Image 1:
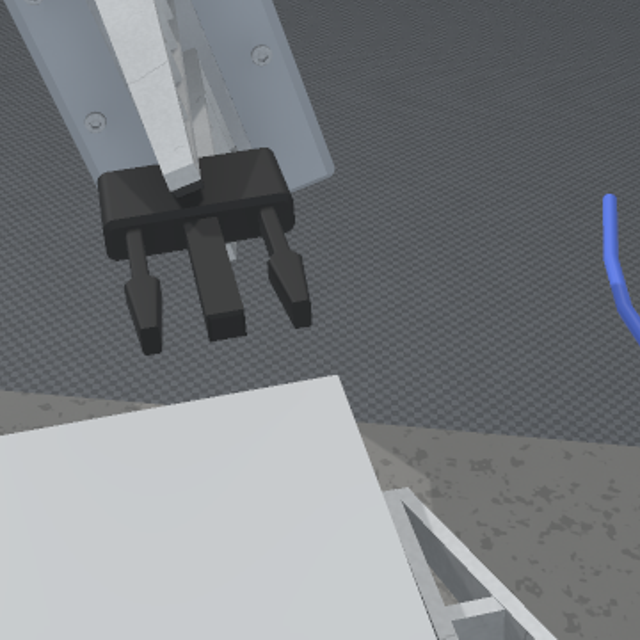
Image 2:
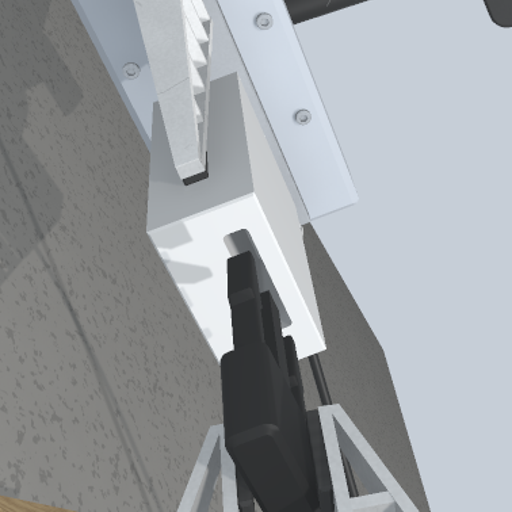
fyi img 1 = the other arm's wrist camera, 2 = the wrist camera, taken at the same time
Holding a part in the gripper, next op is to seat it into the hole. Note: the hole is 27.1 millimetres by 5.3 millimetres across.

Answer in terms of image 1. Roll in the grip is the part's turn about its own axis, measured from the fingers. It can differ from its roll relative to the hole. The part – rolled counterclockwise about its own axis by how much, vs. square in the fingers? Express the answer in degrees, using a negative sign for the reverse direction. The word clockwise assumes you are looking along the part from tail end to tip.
15

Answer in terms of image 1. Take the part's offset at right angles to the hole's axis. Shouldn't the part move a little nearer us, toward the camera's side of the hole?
No

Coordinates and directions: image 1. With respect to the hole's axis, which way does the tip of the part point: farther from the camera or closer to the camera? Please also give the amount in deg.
0 deg

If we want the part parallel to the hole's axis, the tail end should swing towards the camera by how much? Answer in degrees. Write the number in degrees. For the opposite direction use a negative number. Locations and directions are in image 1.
0

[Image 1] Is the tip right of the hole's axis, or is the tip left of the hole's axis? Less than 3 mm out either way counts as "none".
Right

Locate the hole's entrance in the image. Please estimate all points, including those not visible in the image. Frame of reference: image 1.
x=179, y=445

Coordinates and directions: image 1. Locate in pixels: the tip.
x=227, y=327

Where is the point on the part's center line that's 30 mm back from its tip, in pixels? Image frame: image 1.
x=198, y=219

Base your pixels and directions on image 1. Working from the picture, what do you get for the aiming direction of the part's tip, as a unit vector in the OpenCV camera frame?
[0.19, 0.43, -0.88]

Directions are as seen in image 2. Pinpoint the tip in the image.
x=262, y=303

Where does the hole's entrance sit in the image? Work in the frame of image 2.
x=258, y=282

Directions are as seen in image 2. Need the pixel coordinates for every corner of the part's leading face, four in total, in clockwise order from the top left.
x=225, y=259, x=250, y=250, x=295, y=344, x=273, y=352

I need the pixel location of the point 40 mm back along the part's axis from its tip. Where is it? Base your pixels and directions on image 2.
x=284, y=479

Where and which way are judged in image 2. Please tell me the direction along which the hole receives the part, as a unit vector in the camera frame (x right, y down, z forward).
[-0.19, -0.45, 0.87]

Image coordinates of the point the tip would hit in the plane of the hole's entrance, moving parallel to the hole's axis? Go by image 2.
x=254, y=244

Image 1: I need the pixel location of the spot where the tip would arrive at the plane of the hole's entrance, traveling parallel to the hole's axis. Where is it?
x=249, y=416
